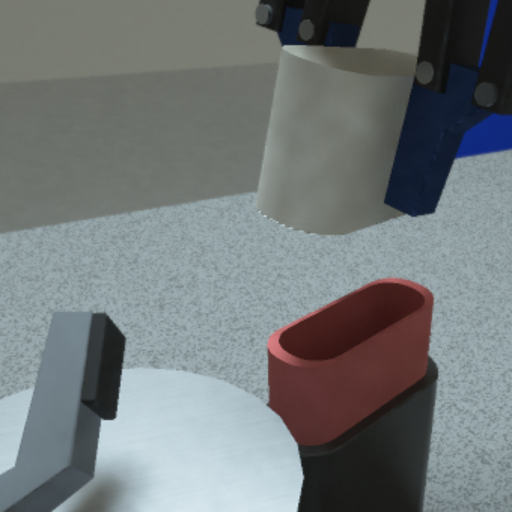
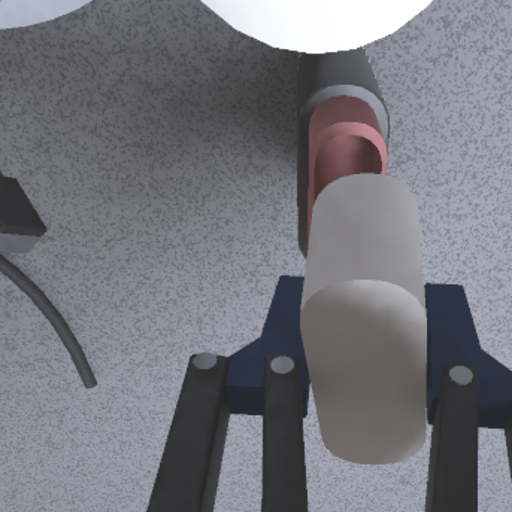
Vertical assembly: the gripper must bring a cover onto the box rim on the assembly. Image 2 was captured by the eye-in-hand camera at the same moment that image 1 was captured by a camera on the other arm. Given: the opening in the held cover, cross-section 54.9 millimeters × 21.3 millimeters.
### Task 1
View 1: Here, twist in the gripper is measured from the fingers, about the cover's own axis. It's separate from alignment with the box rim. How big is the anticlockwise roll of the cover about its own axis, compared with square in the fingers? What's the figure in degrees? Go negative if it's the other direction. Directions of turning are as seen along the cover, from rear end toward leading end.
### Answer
+7

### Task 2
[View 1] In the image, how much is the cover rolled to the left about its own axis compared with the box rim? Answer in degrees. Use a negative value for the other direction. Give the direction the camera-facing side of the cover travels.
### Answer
-7

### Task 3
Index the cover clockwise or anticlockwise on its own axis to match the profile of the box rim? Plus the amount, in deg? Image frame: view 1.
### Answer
7 degrees clockwise

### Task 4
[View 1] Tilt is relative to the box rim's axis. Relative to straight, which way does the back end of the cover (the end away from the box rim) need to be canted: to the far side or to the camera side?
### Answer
Camera side

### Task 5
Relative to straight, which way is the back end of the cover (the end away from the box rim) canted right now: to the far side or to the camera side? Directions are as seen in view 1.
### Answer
Far side

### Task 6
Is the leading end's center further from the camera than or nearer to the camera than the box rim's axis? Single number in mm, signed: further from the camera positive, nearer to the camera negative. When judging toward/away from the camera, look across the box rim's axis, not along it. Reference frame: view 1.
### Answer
+3.1

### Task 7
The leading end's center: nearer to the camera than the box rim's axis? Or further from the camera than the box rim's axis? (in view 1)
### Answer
further

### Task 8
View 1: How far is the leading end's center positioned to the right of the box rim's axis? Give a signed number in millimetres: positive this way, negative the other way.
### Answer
-2.7

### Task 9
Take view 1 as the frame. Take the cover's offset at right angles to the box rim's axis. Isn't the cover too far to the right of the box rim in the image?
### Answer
No

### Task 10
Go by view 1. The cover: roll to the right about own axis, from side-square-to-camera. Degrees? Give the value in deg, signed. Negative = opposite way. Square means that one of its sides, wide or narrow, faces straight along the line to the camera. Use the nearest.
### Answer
-30

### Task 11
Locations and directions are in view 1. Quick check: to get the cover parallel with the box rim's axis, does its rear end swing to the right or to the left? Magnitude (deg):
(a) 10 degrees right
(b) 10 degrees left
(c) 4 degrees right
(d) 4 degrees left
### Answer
b

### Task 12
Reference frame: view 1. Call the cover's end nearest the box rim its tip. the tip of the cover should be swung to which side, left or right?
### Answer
right
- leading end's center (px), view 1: [349, 203]
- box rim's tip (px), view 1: [355, 318]
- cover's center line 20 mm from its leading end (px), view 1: [367, 123]
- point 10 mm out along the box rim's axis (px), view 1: [357, 284]
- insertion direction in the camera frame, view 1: [-0.06, 0.87, 0.50]
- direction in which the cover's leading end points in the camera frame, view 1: [-0.23, 0.88, 0.42]
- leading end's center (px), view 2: [370, 278]
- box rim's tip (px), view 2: [346, 220]
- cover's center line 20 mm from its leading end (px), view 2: [369, 336]
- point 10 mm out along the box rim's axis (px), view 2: [348, 236]
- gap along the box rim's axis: 30.7 mm
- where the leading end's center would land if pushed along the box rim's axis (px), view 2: [360, 222]
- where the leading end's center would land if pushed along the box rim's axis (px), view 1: [345, 311]
